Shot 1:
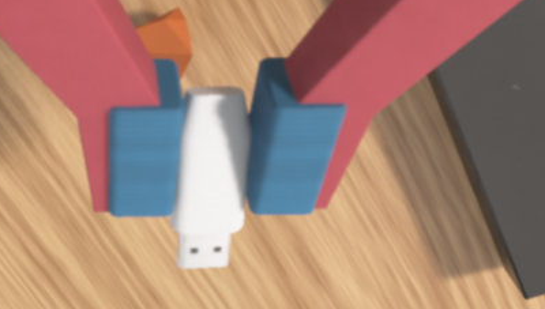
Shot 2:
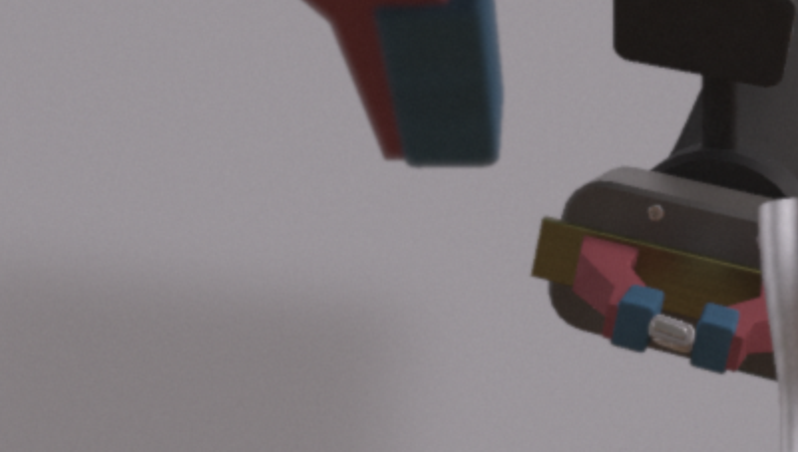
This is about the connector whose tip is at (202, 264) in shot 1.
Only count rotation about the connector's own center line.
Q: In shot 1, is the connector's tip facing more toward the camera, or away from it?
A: Away

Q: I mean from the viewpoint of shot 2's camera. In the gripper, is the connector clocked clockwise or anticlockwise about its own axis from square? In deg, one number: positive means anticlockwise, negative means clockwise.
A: -5
